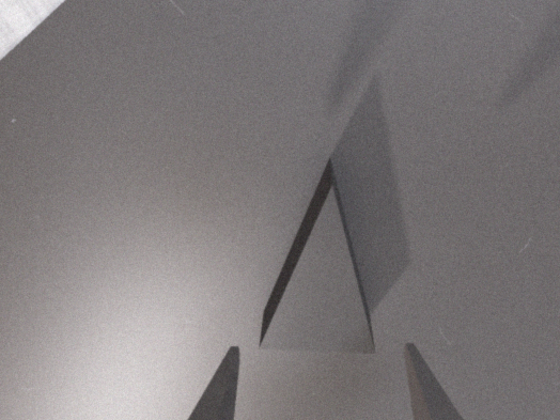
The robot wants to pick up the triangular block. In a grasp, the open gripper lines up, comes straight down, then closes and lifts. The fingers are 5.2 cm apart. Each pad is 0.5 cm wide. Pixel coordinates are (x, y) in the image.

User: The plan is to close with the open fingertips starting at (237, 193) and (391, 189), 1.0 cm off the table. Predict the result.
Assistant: It's held firmly, and lifts cleanly.
